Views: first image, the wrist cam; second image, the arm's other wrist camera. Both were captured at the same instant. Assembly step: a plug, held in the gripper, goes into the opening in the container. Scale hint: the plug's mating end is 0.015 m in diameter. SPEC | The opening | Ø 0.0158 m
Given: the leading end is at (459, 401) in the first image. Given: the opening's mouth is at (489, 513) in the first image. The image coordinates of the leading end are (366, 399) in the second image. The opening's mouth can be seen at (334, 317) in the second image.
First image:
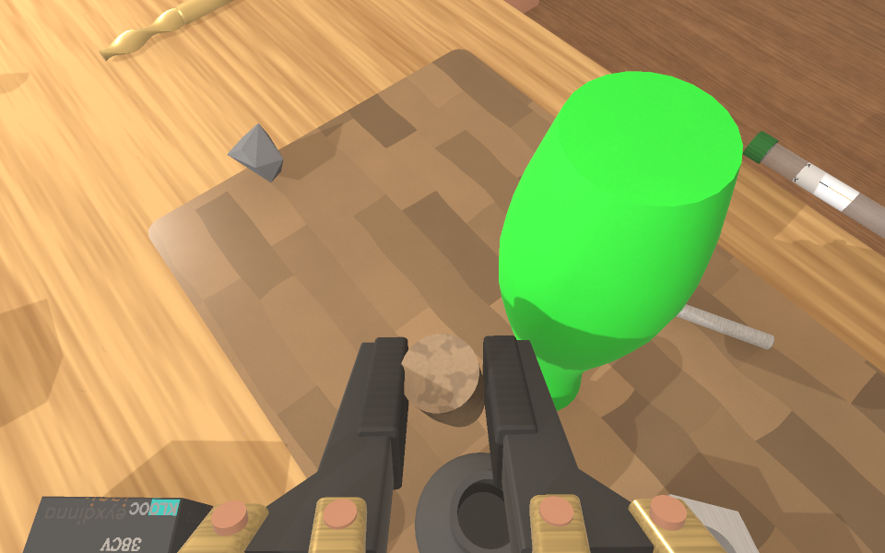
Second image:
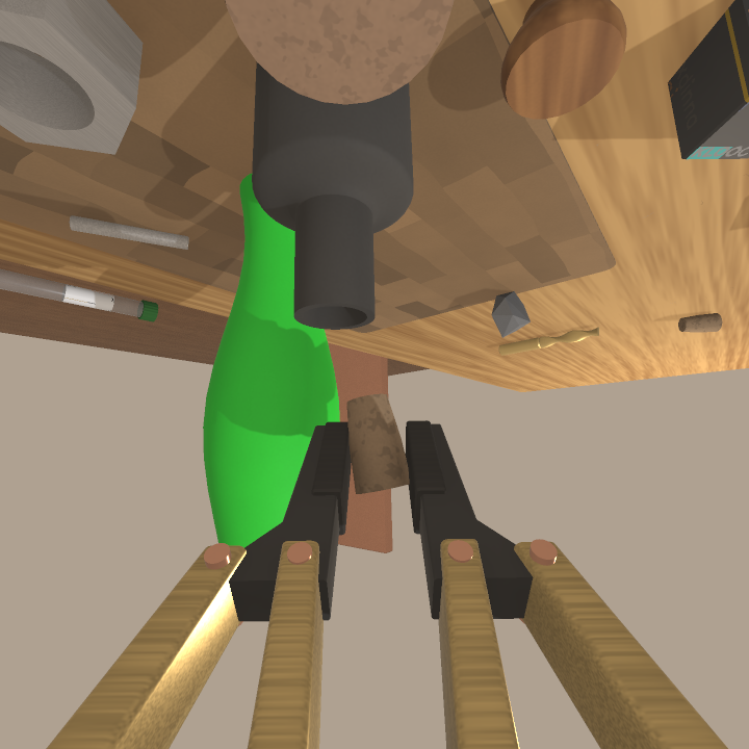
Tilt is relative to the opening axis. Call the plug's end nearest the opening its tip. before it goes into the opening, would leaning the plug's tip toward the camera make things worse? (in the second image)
no

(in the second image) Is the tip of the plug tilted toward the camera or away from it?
away

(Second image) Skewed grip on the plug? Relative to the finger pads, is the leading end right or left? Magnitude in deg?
left, 10°

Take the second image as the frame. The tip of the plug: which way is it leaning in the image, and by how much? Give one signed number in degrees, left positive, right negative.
9°

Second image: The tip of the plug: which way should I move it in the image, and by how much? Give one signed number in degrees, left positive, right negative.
-9°

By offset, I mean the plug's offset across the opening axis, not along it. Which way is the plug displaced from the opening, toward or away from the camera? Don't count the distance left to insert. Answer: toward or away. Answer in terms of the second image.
away

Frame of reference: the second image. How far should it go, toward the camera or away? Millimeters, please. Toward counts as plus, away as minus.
+22.4 mm

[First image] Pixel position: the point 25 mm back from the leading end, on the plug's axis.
(439, 372)

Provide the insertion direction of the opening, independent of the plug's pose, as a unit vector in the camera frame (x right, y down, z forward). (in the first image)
[0.02, 0.49, 0.87]

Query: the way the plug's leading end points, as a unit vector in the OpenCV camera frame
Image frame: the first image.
[0.19, 0.43, 0.88]

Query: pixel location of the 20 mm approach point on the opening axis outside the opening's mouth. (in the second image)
(335, 399)

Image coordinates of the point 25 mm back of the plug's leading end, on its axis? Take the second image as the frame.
(383, 486)

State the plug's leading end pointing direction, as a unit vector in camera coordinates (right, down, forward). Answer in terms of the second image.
[-0.19, -0.96, 0.23]

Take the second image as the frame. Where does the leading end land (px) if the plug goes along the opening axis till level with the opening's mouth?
(365, 341)

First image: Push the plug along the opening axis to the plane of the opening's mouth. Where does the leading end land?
(458, 419)

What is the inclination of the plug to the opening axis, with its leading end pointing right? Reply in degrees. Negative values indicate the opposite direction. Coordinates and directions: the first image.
10

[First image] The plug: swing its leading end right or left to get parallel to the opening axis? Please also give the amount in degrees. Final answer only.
left, 10°
